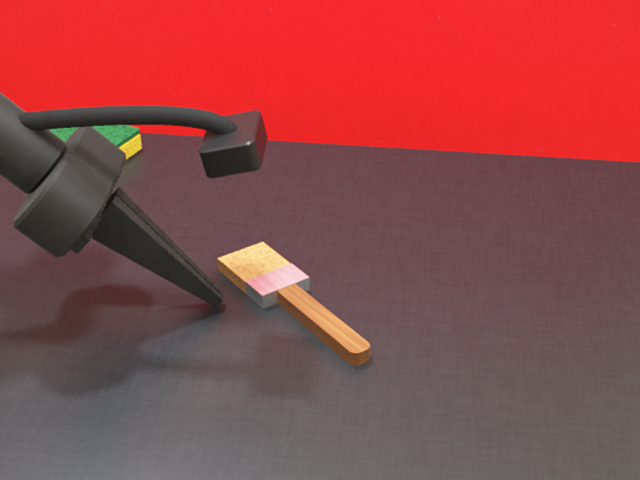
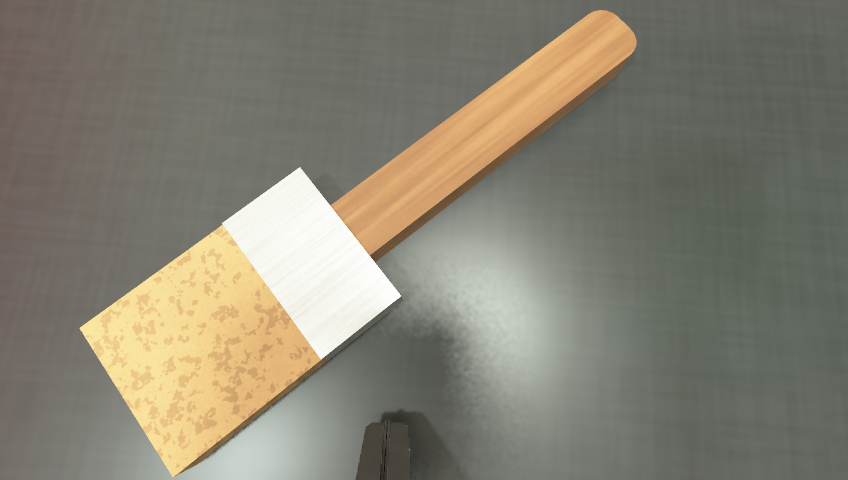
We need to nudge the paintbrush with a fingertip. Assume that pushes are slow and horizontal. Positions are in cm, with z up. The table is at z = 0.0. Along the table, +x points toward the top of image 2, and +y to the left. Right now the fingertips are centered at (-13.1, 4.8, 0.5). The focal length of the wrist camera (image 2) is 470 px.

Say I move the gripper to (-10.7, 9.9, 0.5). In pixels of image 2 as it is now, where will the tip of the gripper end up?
(205, 338)

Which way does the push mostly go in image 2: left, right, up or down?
left

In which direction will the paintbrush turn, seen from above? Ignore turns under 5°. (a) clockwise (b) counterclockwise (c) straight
a
